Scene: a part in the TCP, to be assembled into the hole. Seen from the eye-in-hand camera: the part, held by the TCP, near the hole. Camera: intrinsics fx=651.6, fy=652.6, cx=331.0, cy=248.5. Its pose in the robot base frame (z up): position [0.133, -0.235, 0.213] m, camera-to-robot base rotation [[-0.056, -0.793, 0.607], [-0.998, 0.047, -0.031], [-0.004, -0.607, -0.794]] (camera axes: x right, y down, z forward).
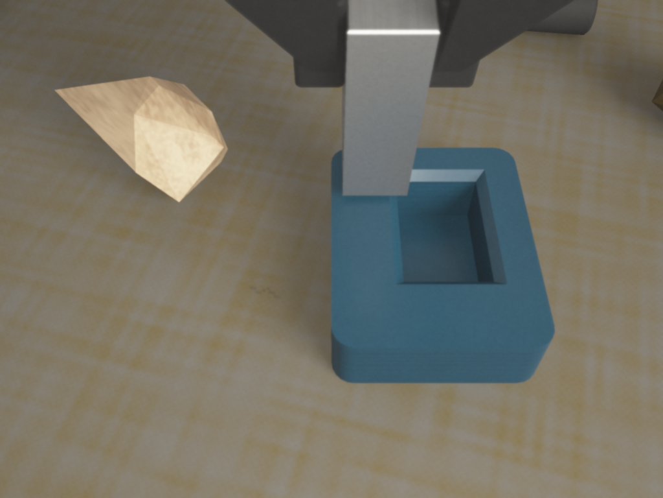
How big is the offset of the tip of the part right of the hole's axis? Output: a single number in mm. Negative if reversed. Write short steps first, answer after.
Lower end at (373, 151), hole at (443, 222)
Gap along the axis ≈ 3.4 mm
Pushed straight in, it lands at (372, 161)
Its miss has a component of 77.6 px left
Scale that way ≈ 4.38 px/mm
Offset = 77.6 / 4.38 = 17.7 mm
Answer: -17.7
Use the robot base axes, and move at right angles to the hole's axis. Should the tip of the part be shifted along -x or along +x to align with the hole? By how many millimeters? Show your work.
Move right ≈ 17.7 mm, along [-0.22, -0.98, 0.00]
Move farther from the camera ≈ -16.2 mm, along [0.98, -0.22, 0.00]
x: 17.7 × -0.22 + -16.2 × 0.98 = -19.8 mm
Answer: -x, 19.8 mm
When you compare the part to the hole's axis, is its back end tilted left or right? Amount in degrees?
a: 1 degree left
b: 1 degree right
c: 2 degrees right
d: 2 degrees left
c
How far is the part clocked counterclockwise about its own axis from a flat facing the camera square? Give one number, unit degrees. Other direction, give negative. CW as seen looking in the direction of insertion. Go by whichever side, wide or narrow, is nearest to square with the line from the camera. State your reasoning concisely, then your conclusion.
Across its lower end, its midline runs from (342, 151) to (404, 151)
Square to the camera, that would run from (342, 148) to (404, 154)
So it's rolled about 6° counterclockwise
Answer: 6
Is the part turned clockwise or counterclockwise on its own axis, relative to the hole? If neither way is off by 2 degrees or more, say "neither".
neither
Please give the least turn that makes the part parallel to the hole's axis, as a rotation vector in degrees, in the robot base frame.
[0, 11, 0]
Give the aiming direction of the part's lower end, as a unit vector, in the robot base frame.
[0.19, -0.01, -0.98]
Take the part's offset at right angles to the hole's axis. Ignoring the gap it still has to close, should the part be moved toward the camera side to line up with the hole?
Yes
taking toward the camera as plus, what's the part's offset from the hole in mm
-16.2 mm
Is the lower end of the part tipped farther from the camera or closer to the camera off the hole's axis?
Farther
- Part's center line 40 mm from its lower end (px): (386, 22)
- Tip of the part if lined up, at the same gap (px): (445, 212)
